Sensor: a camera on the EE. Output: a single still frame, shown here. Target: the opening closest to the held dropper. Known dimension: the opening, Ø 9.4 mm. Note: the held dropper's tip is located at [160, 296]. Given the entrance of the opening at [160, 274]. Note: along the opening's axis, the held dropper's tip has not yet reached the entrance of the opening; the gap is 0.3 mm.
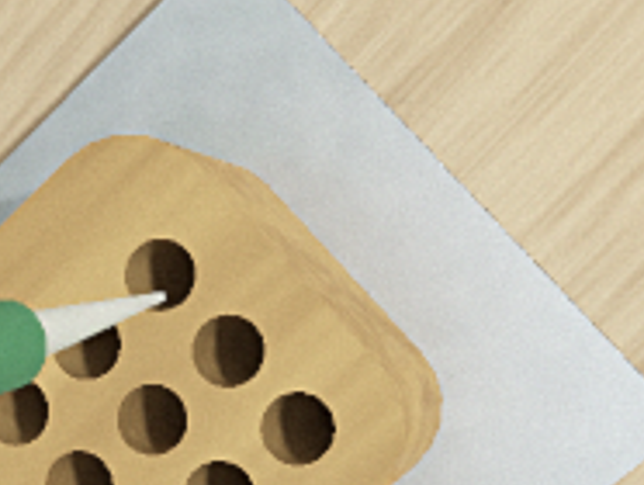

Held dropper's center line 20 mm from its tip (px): [100, 315]
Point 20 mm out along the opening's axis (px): [119, 273]
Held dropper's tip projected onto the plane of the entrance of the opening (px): [161, 296]
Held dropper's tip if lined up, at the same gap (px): [159, 274]
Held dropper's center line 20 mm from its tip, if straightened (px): [120, 296]
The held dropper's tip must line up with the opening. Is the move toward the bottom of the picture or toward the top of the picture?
Up
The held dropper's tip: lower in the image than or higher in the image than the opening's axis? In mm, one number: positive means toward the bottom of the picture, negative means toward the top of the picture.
2.8
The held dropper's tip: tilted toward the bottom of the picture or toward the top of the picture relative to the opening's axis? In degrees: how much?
6° up
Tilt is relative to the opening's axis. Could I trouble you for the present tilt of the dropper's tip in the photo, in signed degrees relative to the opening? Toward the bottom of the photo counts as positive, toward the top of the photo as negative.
-6°
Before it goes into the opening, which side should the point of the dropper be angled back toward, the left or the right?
It should be angled back toward the left.
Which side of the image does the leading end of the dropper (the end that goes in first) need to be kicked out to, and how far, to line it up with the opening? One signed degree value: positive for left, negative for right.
7°
